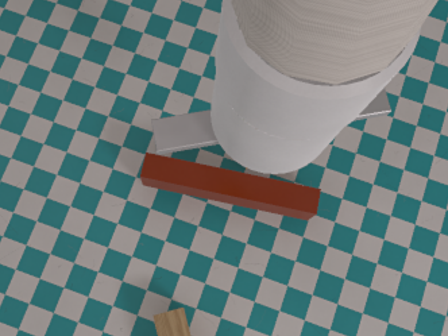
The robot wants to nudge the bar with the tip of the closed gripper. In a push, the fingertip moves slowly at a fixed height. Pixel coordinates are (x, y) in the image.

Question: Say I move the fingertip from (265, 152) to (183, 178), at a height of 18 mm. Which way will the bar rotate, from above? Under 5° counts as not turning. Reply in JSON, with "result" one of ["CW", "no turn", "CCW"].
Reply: {"result": "CCW"}
